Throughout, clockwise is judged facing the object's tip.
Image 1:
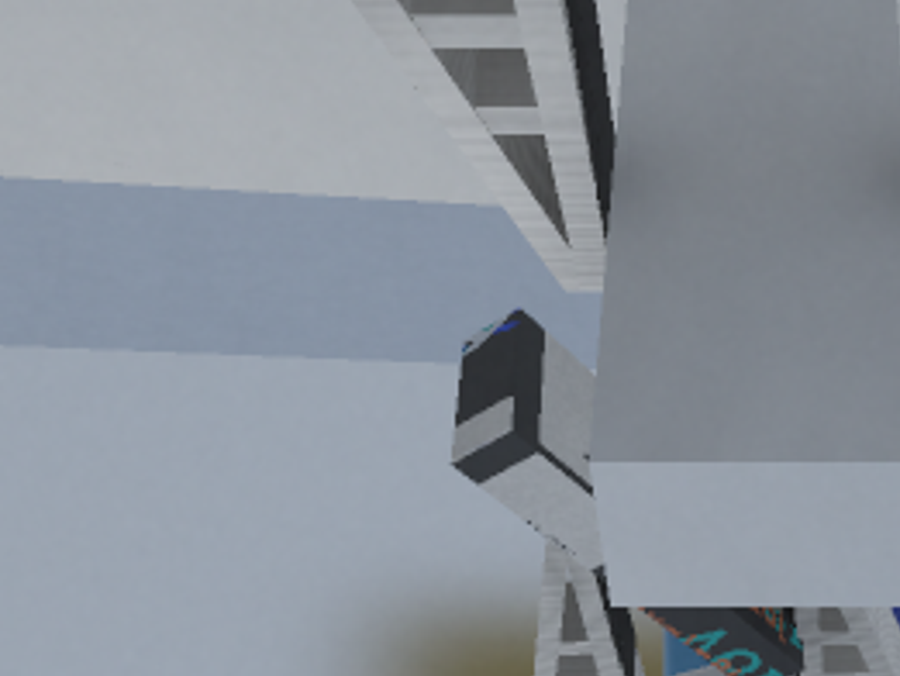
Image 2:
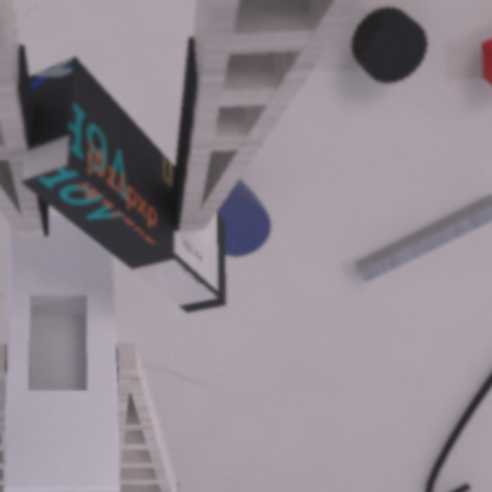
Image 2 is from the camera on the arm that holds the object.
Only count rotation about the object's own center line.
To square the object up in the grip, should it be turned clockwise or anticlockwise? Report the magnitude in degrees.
clockwise, 4°

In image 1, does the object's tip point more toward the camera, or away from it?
toward
